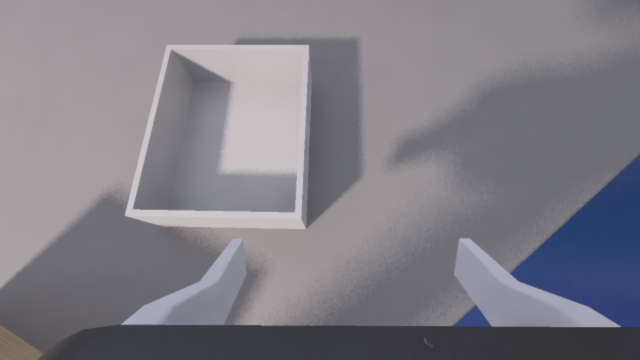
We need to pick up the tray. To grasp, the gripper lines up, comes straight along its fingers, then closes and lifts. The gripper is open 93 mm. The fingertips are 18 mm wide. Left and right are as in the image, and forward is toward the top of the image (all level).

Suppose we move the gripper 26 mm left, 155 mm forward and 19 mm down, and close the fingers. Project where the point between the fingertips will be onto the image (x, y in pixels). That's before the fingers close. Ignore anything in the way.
(302, 23)

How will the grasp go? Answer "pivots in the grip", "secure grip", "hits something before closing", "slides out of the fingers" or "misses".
misses
